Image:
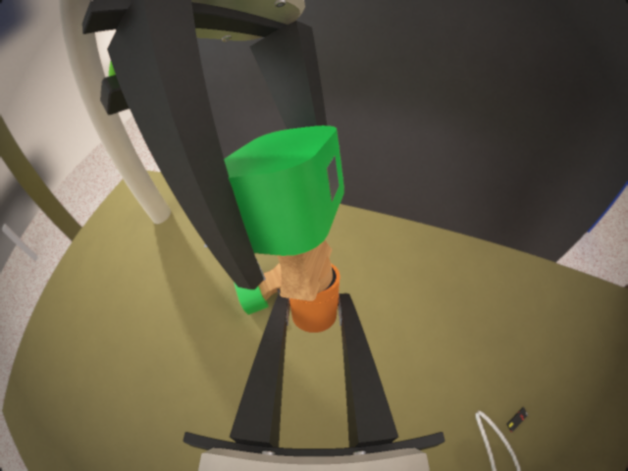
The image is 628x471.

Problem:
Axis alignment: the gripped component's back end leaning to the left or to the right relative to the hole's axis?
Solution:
Left

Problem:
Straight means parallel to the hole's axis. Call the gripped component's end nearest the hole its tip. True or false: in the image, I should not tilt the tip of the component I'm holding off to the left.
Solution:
False

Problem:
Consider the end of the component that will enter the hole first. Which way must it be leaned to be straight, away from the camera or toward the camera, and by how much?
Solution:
Toward the camera, 3°

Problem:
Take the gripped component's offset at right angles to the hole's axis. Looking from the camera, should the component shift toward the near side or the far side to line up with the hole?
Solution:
Far side

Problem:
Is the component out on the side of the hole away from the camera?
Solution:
No

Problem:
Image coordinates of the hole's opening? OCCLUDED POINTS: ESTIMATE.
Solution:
[313, 275]

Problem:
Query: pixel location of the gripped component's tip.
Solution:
[310, 278]

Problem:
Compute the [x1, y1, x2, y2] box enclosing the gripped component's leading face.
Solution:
[288, 263, 331, 295]

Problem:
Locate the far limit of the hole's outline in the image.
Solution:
[313, 261]

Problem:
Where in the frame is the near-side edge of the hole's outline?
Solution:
[314, 292]

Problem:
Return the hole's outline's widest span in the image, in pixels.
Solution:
46

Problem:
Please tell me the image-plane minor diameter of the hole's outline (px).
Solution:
31

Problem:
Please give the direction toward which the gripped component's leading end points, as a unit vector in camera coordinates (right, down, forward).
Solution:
[0.16, 0.79, 0.59]

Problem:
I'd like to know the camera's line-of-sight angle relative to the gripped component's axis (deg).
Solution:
44

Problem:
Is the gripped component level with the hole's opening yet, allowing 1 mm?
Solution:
No

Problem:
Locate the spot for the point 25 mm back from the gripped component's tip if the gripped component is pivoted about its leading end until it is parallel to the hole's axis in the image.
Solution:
[308, 241]

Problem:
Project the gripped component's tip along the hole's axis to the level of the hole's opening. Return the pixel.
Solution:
[310, 291]
